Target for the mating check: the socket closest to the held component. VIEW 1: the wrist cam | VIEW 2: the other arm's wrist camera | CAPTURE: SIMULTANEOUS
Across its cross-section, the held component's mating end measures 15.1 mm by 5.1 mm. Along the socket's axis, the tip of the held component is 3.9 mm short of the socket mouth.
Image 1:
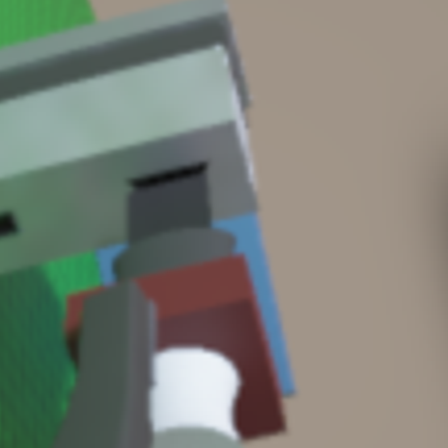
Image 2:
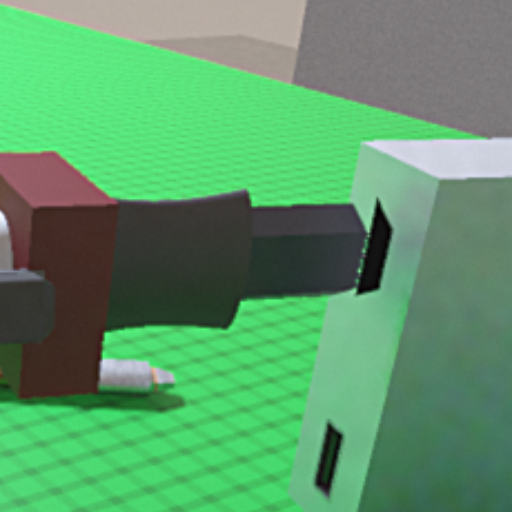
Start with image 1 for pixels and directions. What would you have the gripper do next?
It's lined up and straight, so push it straight in.
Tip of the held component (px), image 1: (170, 194)
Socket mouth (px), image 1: (170, 183)
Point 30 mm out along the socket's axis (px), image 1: (174, 272)
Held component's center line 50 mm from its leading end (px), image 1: (178, 361)
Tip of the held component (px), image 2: (353, 255)
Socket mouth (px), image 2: (375, 253)
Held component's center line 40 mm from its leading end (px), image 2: (108, 267)
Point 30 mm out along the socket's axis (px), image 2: (196, 262)
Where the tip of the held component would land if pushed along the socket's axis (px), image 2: (375, 254)
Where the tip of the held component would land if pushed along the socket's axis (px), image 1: (170, 183)
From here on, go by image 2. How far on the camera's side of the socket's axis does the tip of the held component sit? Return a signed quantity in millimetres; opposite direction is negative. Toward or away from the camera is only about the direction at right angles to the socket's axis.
0.0
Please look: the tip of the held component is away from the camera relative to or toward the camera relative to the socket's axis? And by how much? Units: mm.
0.0 mm
